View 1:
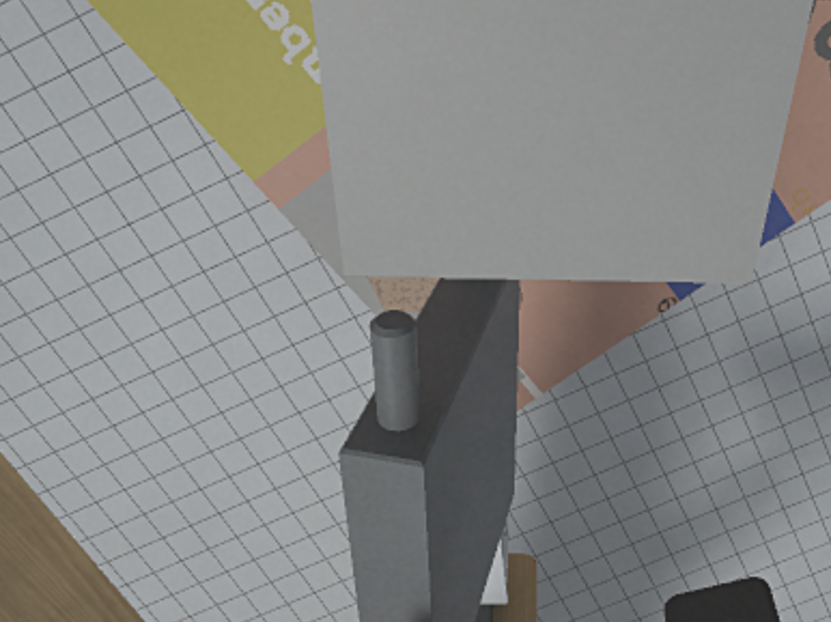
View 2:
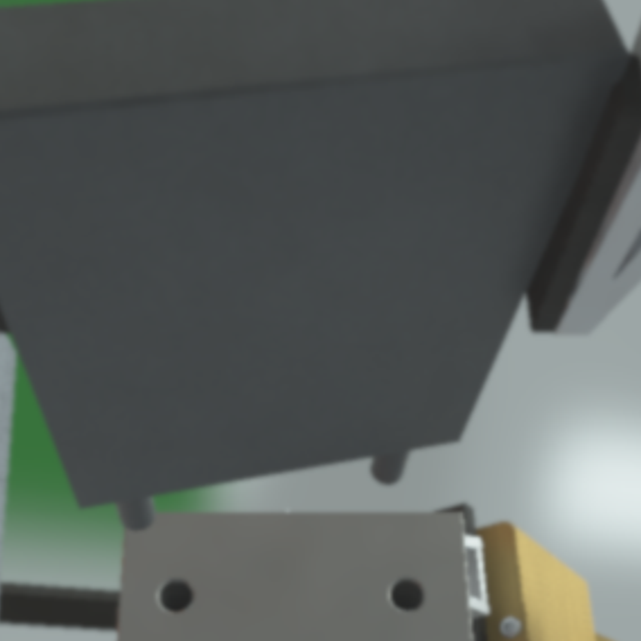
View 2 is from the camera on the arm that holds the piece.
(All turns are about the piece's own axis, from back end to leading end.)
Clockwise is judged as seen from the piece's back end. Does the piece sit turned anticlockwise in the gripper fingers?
Yes
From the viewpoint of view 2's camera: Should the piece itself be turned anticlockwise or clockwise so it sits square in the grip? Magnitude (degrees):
12° clockwise
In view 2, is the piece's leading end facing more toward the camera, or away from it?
Away
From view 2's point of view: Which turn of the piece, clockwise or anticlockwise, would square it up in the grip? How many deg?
12° clockwise
